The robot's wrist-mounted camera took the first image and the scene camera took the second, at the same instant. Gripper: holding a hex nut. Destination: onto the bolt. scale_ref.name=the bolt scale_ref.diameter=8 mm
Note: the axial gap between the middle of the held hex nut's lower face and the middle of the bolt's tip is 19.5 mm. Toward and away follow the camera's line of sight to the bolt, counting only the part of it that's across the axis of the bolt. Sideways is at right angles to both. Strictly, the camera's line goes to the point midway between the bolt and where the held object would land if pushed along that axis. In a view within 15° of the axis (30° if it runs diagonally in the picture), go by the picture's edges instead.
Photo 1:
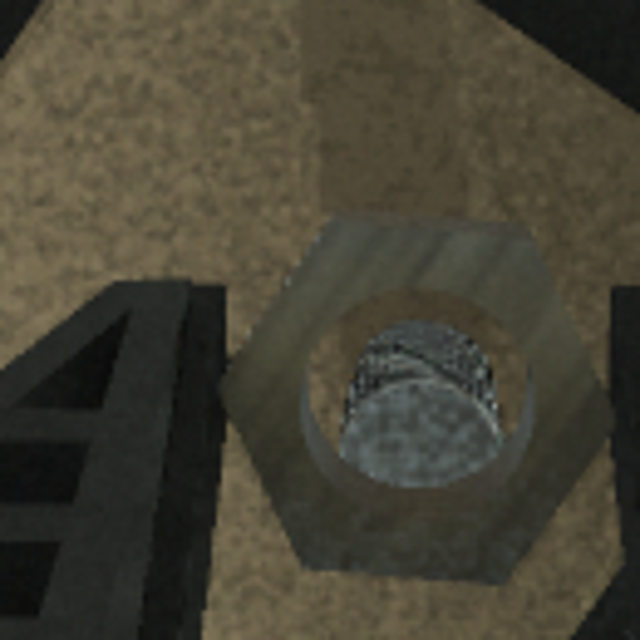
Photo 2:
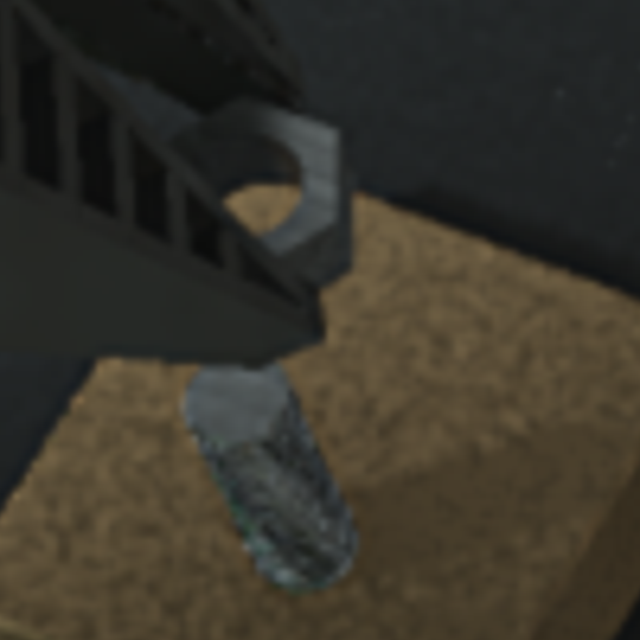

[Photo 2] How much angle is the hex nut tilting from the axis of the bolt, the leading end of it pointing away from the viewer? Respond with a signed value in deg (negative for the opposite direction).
0
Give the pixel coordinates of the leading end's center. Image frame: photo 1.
(417, 378)
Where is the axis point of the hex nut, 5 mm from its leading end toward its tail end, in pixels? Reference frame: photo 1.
(417, 397)
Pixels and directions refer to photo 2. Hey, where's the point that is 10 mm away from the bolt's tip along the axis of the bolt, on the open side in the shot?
(202, 325)
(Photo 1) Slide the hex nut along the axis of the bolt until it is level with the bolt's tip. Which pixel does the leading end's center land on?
(417, 318)
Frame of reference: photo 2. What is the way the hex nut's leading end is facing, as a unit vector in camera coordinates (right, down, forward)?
[0.05, 0.51, 0.86]
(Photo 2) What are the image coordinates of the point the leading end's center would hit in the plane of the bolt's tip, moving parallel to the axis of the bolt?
(327, 377)
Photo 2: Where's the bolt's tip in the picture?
(235, 396)
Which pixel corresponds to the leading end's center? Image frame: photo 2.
(264, 236)
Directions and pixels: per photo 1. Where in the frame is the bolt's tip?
(422, 461)
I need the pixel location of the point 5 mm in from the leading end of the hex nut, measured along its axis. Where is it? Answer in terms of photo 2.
(248, 199)
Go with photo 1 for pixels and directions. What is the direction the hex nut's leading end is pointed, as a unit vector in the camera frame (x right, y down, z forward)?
[0.02, -0.05, 1.00]
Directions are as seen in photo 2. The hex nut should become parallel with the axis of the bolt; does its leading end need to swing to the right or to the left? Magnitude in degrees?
0°
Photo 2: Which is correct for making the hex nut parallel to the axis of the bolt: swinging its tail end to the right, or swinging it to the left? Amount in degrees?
0°
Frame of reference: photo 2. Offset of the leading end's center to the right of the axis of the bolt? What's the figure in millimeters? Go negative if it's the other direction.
6.4
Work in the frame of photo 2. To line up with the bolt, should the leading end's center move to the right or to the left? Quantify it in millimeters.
left, 6.4 mm
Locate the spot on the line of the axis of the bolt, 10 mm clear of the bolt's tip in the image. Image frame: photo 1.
(422, 502)
